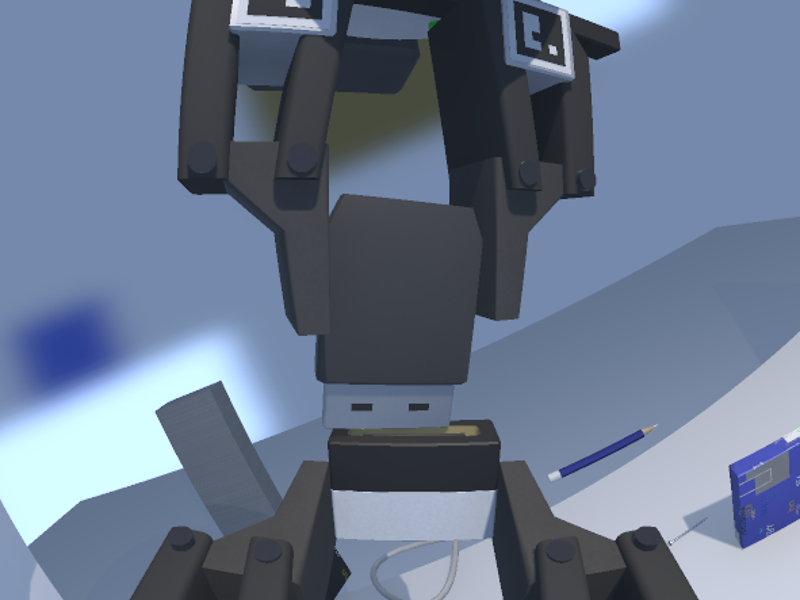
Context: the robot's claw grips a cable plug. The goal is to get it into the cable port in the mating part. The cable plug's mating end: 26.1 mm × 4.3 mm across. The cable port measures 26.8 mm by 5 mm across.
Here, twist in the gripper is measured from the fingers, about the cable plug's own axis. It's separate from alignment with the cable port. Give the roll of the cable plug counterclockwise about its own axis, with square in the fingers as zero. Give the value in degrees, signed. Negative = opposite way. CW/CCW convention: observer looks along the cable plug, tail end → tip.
-7

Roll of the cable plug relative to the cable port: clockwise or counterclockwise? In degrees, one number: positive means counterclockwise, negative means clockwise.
+15

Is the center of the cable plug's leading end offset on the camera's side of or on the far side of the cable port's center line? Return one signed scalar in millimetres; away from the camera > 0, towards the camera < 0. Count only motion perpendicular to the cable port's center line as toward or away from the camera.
0

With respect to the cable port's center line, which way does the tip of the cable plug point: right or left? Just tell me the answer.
Left

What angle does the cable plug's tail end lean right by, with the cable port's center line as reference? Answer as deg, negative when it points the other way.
+5

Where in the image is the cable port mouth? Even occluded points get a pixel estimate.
(414, 431)

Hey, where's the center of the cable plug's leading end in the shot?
(386, 424)

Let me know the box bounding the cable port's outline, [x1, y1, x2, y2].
[347, 425, 481, 435]

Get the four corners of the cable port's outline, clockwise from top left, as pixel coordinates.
(350, 425), (478, 425), (481, 435), (347, 435)

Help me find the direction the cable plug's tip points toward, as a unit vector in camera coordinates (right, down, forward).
[-0.09, 0.99, 0.08]

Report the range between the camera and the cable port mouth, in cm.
9.4 cm

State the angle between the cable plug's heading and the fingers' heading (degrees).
5°

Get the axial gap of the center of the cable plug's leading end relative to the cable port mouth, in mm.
1 mm

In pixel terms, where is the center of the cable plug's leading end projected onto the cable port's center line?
(414, 425)

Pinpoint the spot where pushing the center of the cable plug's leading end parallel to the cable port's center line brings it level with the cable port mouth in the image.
(386, 430)
